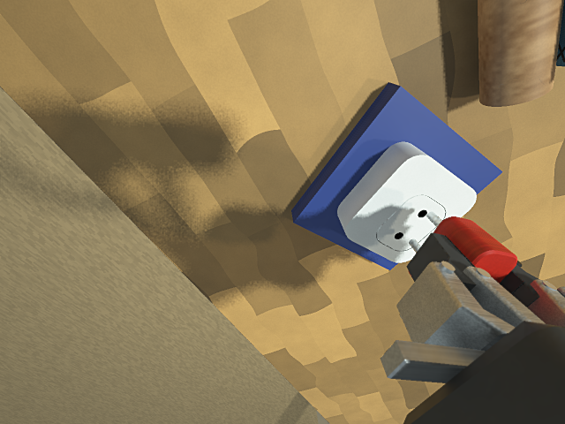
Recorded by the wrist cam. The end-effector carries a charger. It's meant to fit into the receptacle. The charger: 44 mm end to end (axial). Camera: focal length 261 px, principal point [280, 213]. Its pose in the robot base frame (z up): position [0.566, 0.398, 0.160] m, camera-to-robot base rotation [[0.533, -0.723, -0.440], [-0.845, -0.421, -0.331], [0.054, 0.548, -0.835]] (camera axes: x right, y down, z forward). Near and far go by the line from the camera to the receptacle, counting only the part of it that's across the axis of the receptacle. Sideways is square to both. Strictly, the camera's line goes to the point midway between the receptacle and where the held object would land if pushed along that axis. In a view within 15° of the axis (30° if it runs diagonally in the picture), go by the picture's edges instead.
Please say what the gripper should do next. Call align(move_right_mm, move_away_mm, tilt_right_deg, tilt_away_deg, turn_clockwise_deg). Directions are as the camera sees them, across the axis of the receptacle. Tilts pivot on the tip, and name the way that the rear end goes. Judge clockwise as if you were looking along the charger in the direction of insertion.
align(-3.3, 3.2, -1, 1, 17)

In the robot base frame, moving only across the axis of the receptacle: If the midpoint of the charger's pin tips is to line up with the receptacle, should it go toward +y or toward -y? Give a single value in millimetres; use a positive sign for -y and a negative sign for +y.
2

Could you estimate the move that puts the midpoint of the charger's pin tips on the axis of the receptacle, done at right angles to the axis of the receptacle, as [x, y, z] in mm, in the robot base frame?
[-4.0, -2.3, 0.0]

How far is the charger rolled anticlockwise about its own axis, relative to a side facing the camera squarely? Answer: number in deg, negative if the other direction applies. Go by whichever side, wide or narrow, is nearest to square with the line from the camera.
28.7

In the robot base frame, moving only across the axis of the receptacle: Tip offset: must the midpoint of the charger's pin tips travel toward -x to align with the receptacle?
Yes

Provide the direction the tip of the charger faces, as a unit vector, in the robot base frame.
[-0.03, -0.01, -1.00]
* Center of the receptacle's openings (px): [410, 225]
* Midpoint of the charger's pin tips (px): [420, 228]
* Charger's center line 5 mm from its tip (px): [425, 233]
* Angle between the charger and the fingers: 1.6°
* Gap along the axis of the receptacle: 9 mm
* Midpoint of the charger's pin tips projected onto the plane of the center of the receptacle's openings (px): [412, 218]
